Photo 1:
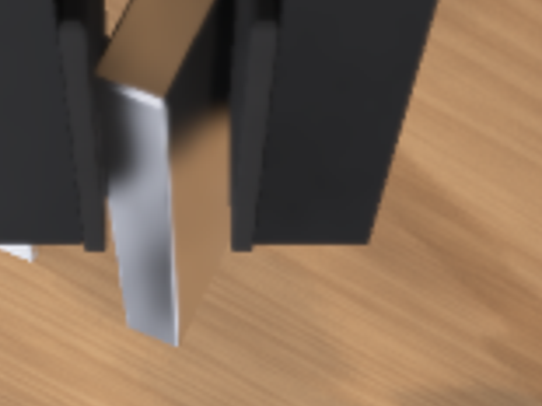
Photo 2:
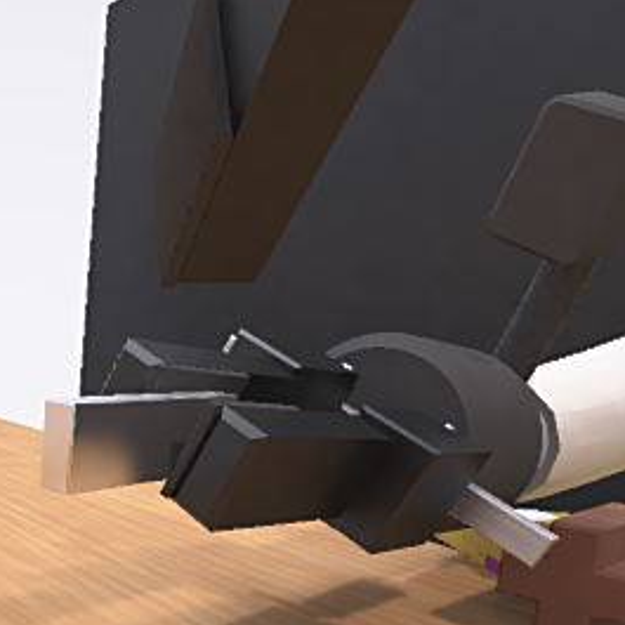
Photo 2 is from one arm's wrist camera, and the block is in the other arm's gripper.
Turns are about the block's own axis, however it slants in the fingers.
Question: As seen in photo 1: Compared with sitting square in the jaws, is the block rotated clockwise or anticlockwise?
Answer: Clockwise

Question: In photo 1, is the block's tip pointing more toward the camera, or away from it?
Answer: Away
